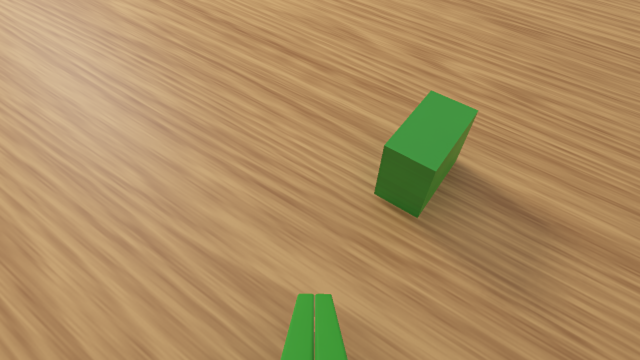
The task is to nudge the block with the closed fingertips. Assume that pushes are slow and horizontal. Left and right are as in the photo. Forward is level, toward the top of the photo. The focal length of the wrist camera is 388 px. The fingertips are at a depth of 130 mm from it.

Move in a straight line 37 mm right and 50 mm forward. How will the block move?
It slides along with almost no turn.

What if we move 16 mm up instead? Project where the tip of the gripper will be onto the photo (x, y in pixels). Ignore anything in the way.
[314, 281]

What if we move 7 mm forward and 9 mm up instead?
[314, 270]

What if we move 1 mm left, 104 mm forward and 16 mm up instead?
[313, 70]
